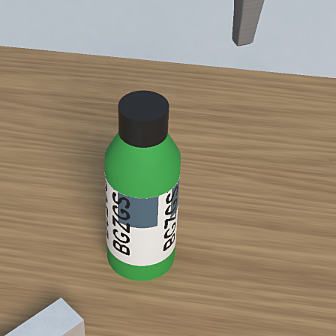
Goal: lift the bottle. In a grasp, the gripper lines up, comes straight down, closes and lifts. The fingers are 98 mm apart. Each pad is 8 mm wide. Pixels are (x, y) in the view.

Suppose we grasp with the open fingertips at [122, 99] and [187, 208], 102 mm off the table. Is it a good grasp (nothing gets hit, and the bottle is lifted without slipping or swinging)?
Yes.
